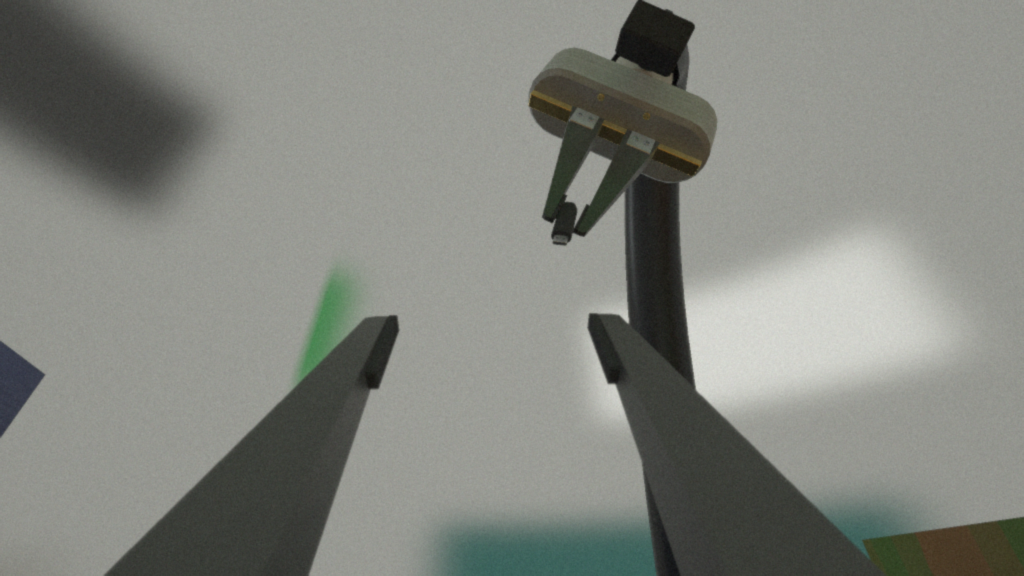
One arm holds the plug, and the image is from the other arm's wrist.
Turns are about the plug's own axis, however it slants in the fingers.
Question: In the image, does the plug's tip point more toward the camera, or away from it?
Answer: toward

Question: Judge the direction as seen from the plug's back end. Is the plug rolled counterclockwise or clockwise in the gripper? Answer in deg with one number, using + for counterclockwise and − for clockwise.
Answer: -16

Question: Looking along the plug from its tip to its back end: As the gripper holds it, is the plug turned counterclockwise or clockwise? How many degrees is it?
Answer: counterclockwise, 16°
